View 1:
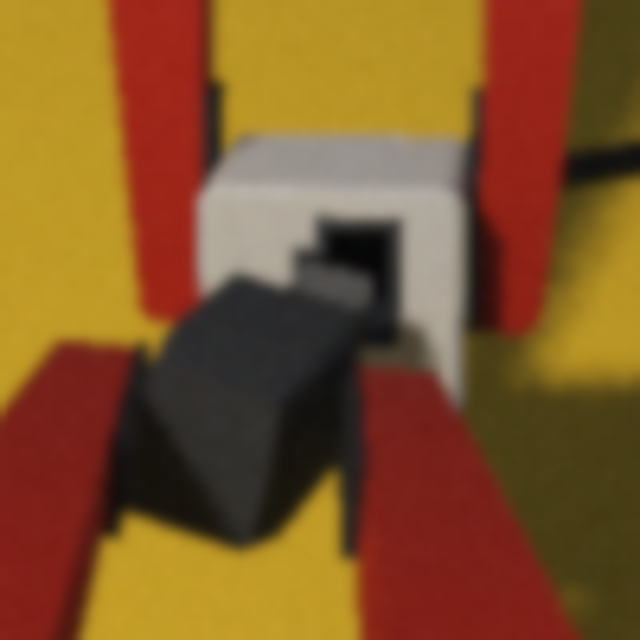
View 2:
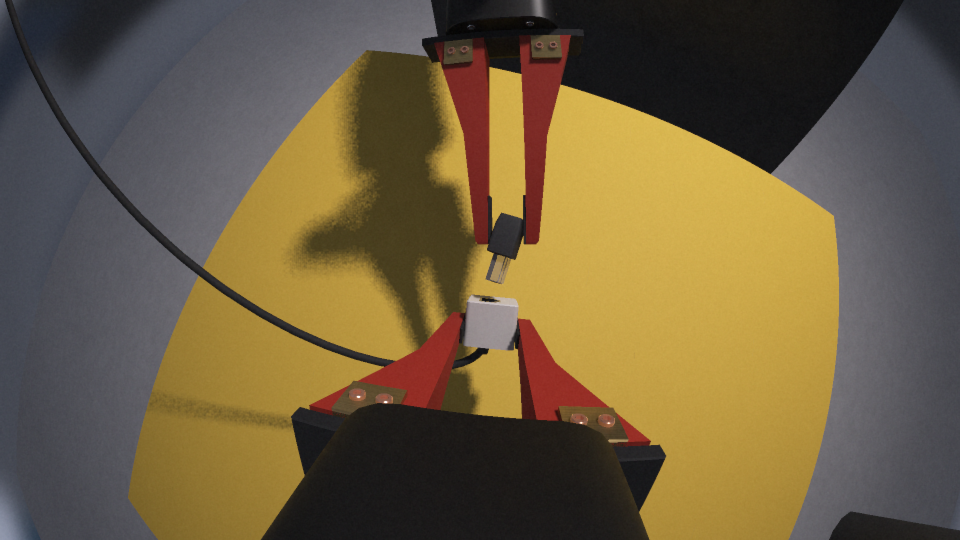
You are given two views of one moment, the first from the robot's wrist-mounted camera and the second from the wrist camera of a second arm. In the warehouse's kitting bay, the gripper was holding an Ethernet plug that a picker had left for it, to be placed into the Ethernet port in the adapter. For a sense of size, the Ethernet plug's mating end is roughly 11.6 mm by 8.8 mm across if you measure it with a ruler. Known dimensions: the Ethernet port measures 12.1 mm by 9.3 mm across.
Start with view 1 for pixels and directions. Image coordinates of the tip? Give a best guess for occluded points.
x=330, y=322

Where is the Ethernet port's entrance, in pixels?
x=357, y=282

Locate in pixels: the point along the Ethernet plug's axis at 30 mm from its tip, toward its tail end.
x=227, y=430

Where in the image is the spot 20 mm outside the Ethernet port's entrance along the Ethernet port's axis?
x=340, y=343

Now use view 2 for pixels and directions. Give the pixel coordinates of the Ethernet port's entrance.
x=488, y=300

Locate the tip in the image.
x=493, y=281

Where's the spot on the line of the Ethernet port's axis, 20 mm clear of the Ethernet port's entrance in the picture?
x=491, y=264

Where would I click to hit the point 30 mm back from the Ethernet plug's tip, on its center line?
x=509, y=229

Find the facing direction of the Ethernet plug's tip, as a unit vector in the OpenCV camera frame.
[-0.30, 0.95, 0.04]

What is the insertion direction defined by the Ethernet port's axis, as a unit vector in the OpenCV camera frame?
[-0.09, 0.99, 0.06]

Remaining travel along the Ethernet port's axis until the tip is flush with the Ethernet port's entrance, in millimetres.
10.6 mm

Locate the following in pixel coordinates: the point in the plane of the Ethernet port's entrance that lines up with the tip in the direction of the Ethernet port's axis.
x=491, y=300

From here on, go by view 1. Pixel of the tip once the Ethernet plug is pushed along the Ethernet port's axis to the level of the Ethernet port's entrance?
x=340, y=291

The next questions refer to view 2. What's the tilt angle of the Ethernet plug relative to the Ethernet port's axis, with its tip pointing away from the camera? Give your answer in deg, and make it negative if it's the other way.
-1.3

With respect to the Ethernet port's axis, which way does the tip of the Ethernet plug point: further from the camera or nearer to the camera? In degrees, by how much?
nearer, 1.3 degrees

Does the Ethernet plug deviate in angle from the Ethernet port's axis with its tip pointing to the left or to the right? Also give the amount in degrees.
left, 12.2 degrees

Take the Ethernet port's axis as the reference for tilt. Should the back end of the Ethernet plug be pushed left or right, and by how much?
Left, 12.2°

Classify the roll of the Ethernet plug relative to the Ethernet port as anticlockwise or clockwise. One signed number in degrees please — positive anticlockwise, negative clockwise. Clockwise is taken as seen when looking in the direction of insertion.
-12.1

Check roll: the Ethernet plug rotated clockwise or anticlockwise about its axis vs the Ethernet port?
clockwise

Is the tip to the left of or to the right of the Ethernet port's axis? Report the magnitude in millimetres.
right, 1.8 mm

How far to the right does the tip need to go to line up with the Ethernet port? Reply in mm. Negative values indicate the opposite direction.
-1.8

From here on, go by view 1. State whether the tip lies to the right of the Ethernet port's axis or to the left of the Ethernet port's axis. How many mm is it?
left, 1.5 mm
